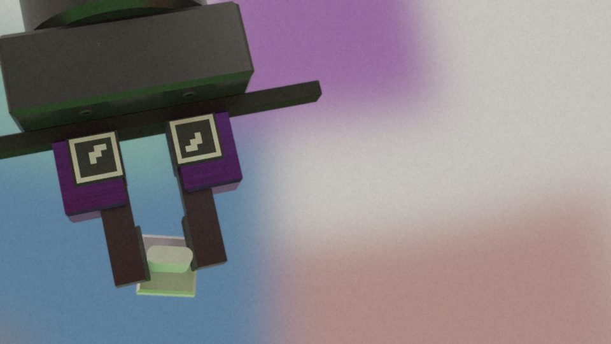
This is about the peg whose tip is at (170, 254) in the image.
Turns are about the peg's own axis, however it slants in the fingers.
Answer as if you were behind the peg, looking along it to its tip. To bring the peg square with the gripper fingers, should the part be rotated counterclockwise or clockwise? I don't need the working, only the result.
Clockwise

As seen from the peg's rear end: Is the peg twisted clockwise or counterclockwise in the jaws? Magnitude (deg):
16° counterclockwise

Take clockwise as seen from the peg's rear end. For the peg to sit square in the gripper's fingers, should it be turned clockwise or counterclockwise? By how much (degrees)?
16° clockwise

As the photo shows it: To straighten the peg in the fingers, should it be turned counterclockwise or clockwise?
Counterclockwise
